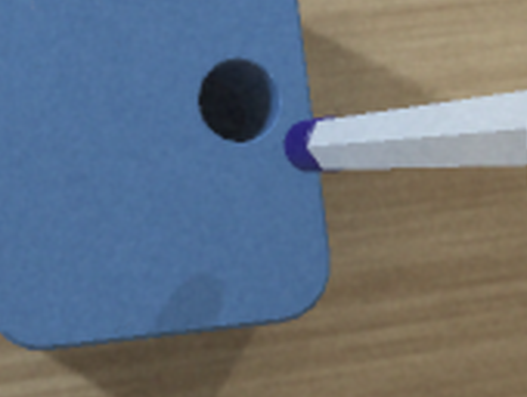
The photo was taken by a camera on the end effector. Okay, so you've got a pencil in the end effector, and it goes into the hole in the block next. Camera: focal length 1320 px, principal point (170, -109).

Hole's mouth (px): (239, 100)

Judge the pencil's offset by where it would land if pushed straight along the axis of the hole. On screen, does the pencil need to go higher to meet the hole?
Yes

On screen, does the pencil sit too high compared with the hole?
No

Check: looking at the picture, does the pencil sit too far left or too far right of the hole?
Too far right

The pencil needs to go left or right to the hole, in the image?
Left

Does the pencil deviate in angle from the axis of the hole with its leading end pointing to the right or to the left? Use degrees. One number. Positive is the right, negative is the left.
-2.8

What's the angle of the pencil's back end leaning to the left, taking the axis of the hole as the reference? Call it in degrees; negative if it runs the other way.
-2.8

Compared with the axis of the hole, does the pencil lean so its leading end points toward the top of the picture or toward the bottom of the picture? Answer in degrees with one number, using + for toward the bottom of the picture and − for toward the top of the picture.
-2.8

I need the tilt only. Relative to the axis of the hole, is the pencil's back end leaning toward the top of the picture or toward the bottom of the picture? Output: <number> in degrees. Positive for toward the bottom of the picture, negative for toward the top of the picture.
2.8
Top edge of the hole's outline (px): (238, 60)
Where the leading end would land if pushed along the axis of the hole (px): (289, 151)
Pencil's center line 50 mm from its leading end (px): (410, 137)
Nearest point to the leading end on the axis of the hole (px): (254, 92)
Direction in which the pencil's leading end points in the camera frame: [-0.18, 0.21, 0.96]
